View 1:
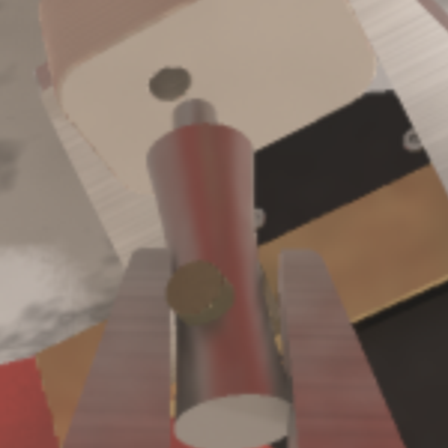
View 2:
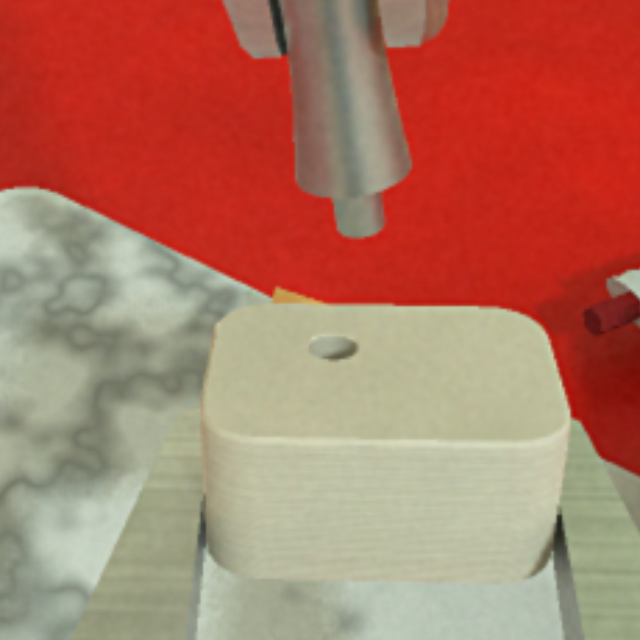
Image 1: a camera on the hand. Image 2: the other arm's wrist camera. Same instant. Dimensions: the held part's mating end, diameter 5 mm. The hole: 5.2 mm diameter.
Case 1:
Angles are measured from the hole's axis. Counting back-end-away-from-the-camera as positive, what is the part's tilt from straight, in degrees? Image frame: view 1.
6 degrees
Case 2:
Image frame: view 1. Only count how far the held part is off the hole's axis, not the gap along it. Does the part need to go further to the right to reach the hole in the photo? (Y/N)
N
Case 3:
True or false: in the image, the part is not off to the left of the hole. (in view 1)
True
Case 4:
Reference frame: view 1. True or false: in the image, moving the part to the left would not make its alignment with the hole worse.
True
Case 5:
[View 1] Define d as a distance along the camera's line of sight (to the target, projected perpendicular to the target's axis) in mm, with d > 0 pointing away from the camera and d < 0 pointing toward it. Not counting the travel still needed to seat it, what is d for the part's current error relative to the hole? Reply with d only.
-5.2
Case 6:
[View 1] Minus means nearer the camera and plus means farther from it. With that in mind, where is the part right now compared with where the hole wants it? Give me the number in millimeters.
-5.2 mm
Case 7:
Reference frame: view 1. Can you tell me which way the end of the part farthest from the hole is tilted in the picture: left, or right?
Left
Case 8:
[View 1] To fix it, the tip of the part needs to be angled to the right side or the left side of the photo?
It needs to be angled to the left side.
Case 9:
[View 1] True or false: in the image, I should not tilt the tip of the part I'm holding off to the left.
False
